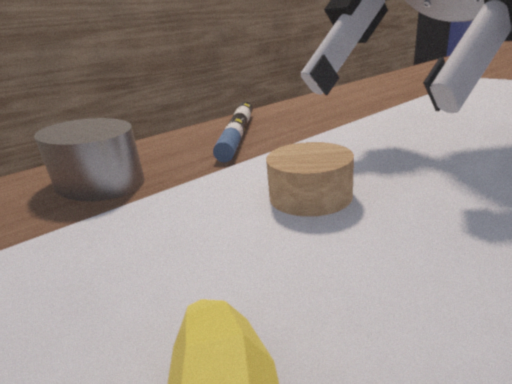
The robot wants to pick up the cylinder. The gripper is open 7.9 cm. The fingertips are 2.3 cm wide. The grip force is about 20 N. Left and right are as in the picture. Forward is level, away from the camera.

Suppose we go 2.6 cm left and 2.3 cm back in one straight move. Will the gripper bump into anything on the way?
No
